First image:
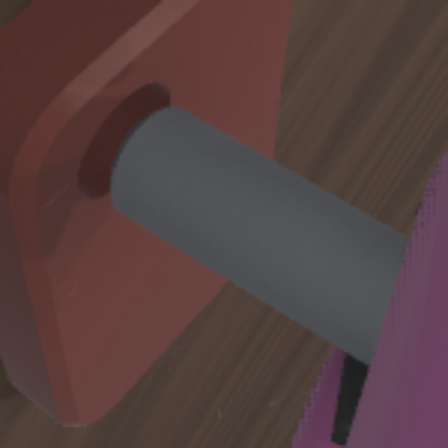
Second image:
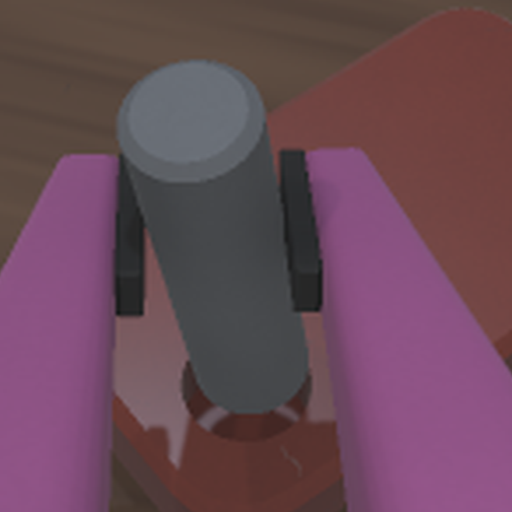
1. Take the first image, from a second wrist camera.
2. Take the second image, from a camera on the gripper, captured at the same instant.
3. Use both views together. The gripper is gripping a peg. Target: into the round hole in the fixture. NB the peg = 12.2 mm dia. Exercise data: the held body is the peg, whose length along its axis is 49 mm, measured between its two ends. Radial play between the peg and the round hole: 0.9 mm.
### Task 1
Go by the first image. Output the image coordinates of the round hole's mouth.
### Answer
[124, 141]
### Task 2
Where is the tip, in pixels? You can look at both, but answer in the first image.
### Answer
[142, 155]
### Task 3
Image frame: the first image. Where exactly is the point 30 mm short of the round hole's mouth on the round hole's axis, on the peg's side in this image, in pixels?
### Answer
[361, 313]
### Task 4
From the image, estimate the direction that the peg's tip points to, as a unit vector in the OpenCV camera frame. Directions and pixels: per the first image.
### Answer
[-0.84, -0.49, 0.22]
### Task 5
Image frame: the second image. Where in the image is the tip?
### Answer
[252, 367]
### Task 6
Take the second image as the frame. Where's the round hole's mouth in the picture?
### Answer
[246, 383]
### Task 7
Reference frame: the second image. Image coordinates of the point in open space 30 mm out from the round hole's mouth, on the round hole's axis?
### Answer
[251, 230]
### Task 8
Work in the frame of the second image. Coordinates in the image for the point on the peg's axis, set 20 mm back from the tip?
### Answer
[230, 279]
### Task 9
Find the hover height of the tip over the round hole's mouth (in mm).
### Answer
2.0
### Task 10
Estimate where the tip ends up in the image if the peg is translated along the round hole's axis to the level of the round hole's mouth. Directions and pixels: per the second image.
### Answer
[252, 375]
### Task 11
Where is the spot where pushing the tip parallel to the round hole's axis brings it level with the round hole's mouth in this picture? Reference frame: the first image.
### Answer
[127, 144]
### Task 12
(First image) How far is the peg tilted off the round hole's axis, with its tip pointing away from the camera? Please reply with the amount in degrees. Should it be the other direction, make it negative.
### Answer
6
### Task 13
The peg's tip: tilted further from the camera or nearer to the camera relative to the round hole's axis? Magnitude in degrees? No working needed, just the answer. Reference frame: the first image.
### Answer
6° further
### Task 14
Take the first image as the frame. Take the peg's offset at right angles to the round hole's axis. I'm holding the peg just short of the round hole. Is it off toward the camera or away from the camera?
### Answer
It's off away from the camera.
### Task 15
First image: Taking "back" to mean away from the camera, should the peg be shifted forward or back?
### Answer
forward
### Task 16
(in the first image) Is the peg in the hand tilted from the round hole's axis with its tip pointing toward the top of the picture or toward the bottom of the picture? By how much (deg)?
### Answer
5° down
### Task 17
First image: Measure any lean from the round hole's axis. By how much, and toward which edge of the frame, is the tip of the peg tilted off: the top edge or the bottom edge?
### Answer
5° toward the bottom edge
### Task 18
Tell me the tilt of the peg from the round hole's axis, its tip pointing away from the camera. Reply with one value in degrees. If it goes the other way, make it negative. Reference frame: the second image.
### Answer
4
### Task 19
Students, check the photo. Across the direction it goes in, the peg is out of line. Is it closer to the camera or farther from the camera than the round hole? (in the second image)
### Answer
Farther
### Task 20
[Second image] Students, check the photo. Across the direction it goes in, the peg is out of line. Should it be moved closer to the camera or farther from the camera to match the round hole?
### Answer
Closer
